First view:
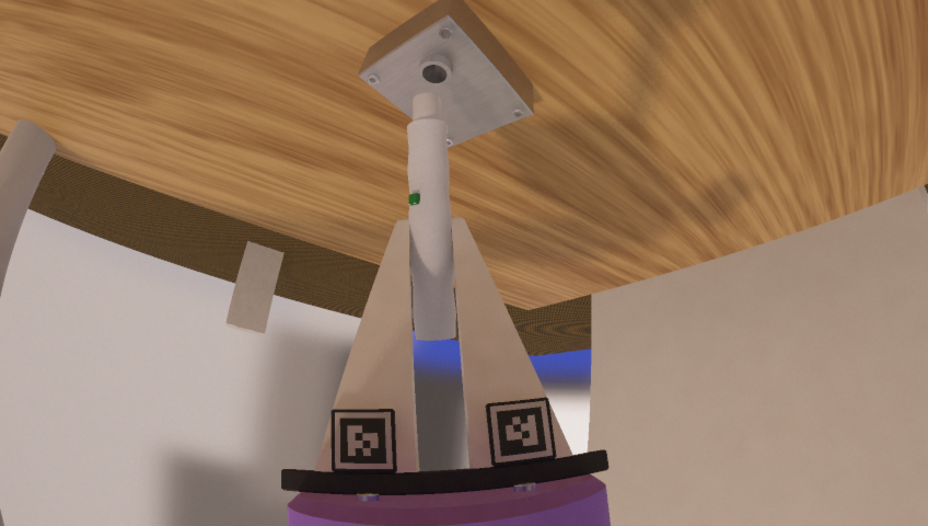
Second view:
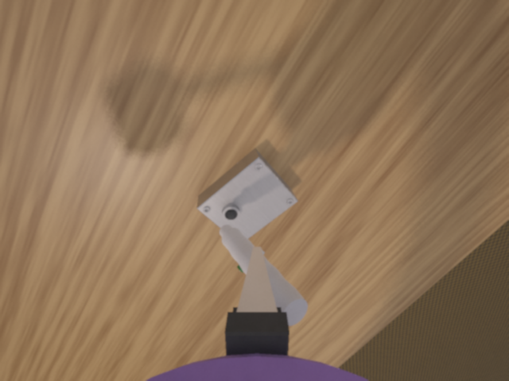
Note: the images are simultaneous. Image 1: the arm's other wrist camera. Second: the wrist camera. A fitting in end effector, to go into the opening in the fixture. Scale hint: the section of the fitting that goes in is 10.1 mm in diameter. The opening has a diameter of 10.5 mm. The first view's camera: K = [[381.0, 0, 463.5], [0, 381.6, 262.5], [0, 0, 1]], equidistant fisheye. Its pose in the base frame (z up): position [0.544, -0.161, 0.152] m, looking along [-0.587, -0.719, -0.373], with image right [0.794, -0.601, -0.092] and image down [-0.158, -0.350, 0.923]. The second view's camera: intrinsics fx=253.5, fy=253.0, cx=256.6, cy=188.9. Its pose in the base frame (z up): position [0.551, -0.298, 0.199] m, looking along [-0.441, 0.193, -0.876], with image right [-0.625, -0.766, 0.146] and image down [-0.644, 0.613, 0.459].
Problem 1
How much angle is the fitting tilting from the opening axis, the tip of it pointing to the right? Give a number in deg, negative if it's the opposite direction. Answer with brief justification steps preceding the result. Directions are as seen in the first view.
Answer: Tip at (426, 98)
50 mm back along its center line: (430, 229)
If it were straight, that would be at (402, 213)
The difference has a component of 31.8 px to the right
At about 3.09 px/mm, that's 31.8 / 3.09 = 10.3 mm
Its rear end leans asin(10.3 / 50) = 12° that way, so its tip points to the left
Final answer: -12

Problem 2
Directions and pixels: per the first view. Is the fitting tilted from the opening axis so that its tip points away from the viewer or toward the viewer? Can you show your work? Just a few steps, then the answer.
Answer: If it were straight, the fitting would be seen about 44° from end-on
It's seen about 62° from end-on
Its rear end leans 62 - 44 = 18° away from the viewer, so its tip points toward the viewer
Final answer: toward

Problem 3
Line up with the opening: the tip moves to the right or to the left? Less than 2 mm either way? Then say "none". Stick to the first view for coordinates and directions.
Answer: none

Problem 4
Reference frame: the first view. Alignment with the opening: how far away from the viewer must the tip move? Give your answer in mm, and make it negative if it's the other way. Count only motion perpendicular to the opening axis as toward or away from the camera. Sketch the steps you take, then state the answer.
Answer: The first view: tip at (426, 98), opening at (434, 74)
The second view: tip at (225, 230), opening at (231, 214)
Let g be the gap along the axis, d the offset away from the first view's camera, and s the offset to the right in the first view
s ≈ -0.9 mm
In the first view it looks 9.7 mm out along the axis: 0.65 g + 0.76 d = 9.7
In the second view it looks -5.0 mm across the axis (right is positive): 0.97 d + 0.23 s = -5.0
Solving: g = 20.7 mm, d = -4.9 mm
Final answer: 4.9

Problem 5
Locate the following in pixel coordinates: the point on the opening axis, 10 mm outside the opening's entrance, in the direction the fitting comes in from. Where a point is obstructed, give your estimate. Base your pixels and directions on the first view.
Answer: (431, 89)

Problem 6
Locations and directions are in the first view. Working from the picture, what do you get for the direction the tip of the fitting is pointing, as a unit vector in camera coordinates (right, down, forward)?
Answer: [-0.05, -1.00, 0.05]

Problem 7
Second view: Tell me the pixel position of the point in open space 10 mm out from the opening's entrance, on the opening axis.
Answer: (231, 221)

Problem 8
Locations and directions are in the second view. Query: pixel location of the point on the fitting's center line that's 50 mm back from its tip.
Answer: (257, 267)

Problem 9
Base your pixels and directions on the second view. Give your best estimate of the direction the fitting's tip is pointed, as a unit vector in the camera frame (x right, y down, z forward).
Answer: [-0.45, -0.28, 0.85]

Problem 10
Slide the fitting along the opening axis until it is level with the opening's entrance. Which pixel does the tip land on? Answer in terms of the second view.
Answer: (224, 215)

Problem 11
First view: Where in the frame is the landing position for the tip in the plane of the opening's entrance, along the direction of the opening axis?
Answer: (434, 65)

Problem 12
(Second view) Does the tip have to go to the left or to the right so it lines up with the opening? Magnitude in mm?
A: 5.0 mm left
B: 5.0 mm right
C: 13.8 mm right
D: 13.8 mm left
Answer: B

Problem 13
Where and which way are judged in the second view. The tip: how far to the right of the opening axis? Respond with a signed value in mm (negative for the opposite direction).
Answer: -5.0
